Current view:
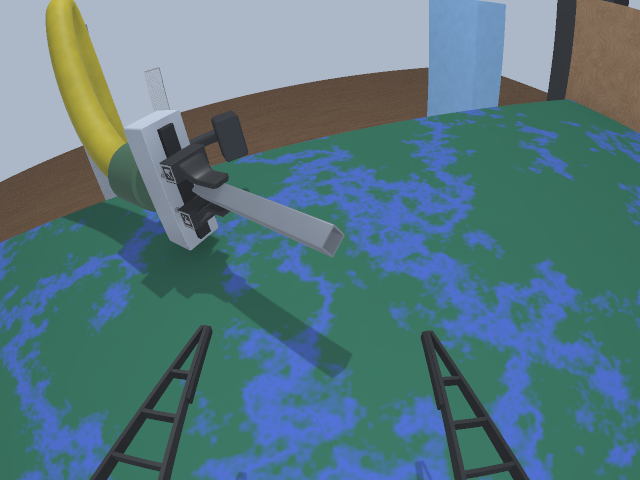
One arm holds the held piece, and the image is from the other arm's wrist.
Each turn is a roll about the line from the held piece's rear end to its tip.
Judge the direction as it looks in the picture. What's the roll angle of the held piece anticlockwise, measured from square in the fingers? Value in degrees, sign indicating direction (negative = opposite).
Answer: 32

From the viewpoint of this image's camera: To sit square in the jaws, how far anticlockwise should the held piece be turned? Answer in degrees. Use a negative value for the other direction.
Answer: -32

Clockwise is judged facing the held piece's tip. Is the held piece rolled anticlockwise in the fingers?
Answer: Yes

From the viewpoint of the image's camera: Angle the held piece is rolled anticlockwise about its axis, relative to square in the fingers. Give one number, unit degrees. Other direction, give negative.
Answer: 32
